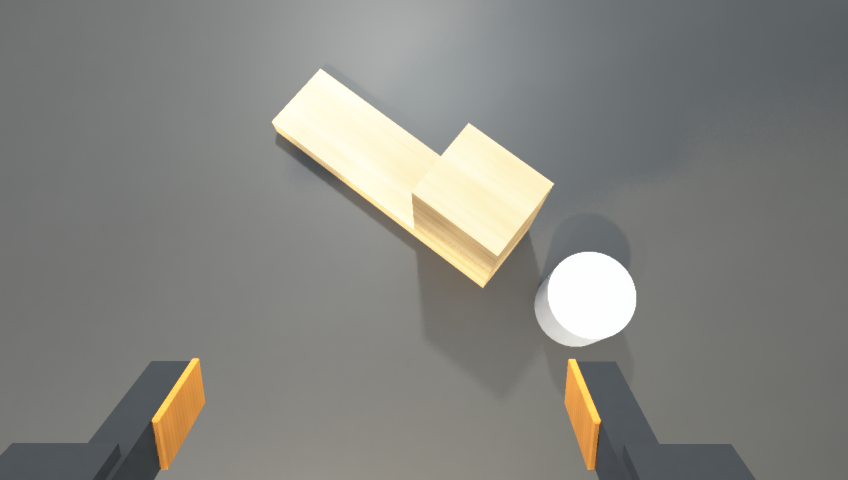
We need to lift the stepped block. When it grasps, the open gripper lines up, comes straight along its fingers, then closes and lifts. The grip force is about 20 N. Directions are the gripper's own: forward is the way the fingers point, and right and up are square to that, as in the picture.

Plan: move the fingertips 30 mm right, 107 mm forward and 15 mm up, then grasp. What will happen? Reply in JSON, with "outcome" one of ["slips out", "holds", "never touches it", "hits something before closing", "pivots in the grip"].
{"outcome": "holds"}
